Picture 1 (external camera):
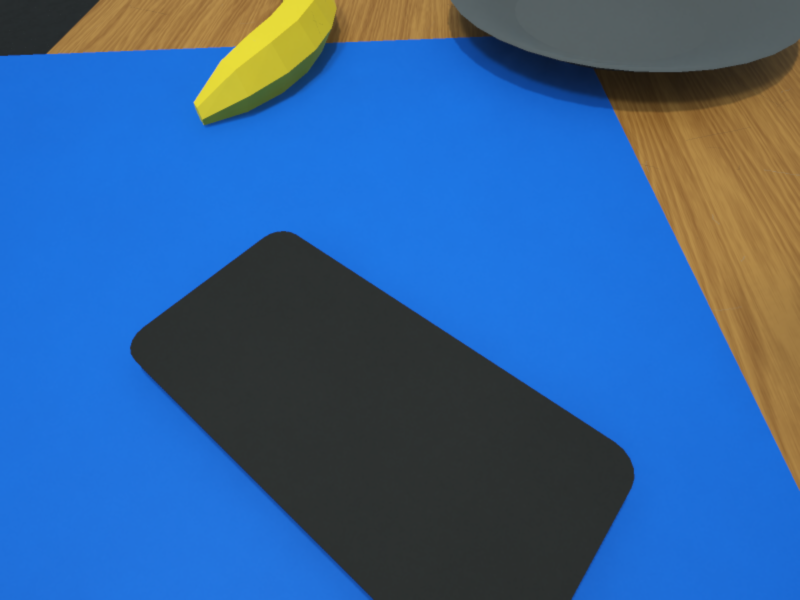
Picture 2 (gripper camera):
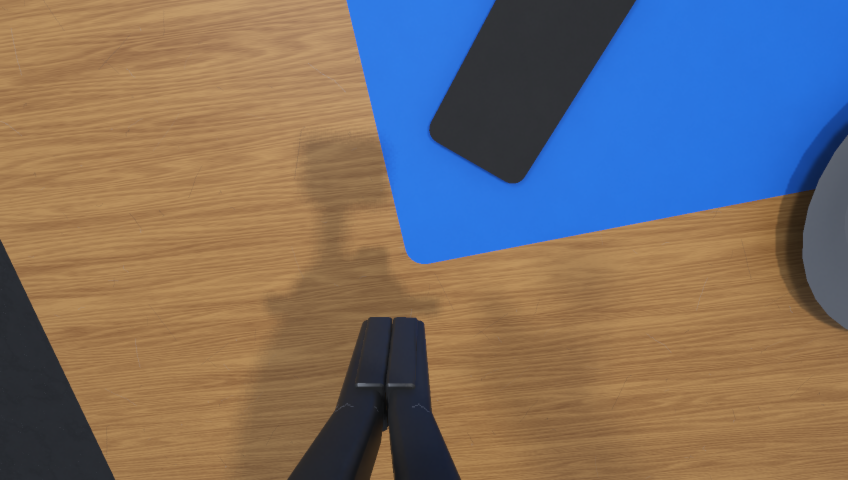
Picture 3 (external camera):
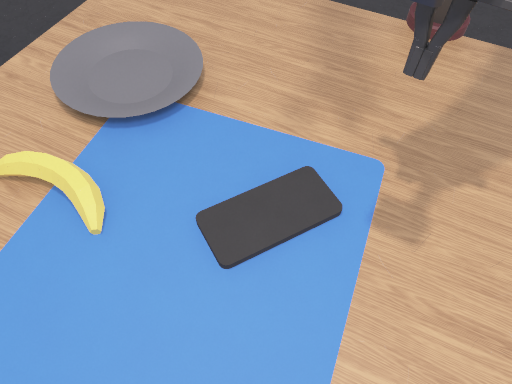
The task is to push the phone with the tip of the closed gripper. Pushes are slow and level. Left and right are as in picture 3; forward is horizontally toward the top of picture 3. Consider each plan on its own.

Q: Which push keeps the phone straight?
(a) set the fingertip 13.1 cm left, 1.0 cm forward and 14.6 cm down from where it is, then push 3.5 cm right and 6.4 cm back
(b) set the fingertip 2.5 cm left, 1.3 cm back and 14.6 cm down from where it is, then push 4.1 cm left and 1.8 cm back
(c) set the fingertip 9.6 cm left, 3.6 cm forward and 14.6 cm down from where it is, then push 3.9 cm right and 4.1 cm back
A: (b)

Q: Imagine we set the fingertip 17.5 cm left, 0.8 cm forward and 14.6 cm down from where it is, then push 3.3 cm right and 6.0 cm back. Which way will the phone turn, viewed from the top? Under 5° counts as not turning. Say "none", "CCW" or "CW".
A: CCW

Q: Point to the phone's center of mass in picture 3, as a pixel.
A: (269, 213)
